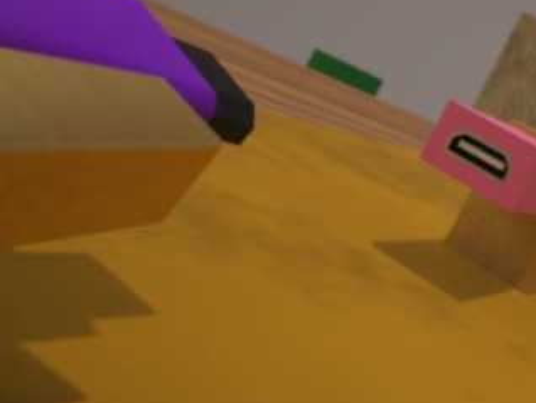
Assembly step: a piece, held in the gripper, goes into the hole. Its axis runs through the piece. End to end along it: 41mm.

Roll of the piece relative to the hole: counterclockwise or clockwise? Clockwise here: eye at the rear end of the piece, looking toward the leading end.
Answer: Clockwise
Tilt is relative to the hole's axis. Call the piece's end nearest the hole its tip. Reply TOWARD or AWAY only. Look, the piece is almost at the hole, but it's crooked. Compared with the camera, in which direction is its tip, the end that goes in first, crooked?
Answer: TOWARD
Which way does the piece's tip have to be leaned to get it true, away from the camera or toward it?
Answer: Away
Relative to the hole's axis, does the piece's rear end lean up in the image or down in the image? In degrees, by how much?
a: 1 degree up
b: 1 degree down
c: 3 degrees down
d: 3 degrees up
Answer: d
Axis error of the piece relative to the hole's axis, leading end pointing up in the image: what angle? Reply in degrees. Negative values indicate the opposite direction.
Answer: -3
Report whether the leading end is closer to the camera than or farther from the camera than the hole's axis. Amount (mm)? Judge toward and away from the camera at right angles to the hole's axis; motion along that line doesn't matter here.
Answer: Farther, 5 mm
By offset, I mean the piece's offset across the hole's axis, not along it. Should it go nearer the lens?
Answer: Yes
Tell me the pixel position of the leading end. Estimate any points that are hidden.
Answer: x=221, y=93
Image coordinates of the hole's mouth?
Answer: x=479, y=154
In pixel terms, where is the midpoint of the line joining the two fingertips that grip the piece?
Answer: x=56, y=38
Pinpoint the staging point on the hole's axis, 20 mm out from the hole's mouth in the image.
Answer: x=440, y=143
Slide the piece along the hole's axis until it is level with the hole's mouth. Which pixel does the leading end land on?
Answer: x=454, y=153
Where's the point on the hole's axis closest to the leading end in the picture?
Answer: x=262, y=93
